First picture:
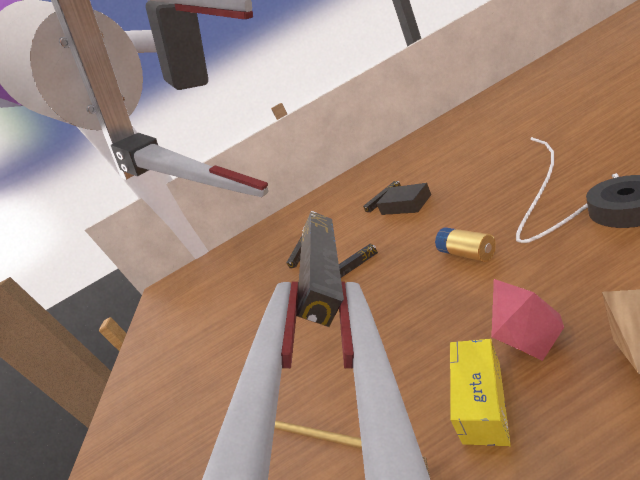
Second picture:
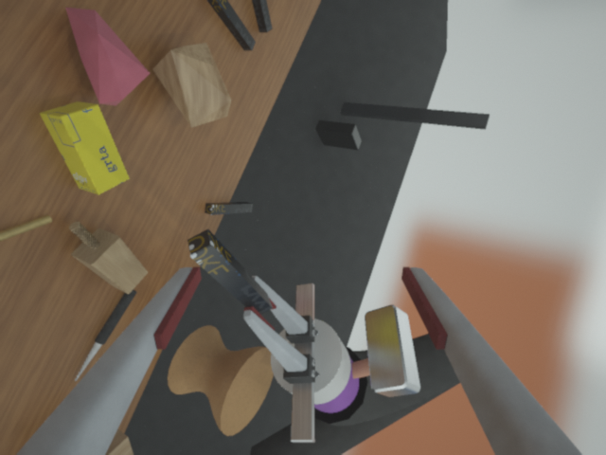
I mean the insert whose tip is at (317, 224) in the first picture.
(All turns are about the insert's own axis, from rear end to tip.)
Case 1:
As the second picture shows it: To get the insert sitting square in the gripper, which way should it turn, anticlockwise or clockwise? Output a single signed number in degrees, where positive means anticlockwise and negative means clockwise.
-23
